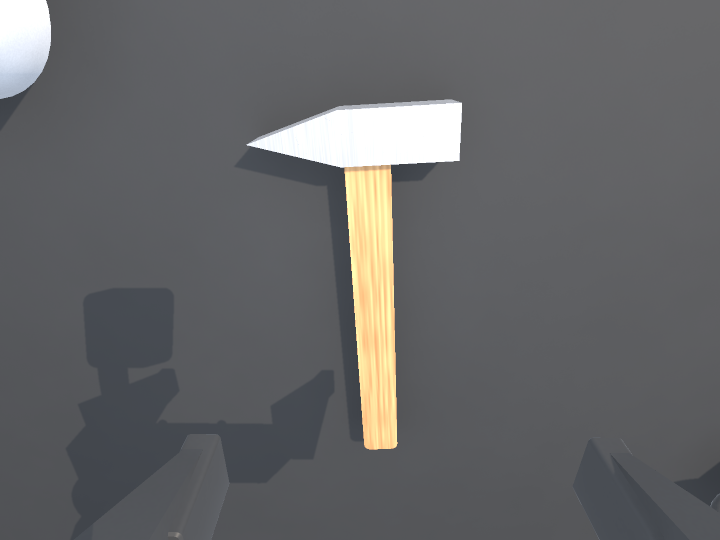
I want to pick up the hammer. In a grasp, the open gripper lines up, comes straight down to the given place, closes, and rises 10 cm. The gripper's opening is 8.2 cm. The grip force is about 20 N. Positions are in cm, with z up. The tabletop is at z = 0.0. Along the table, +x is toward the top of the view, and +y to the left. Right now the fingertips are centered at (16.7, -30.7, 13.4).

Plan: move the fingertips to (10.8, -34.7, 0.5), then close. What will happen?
A finger hits the hammer on the way in.
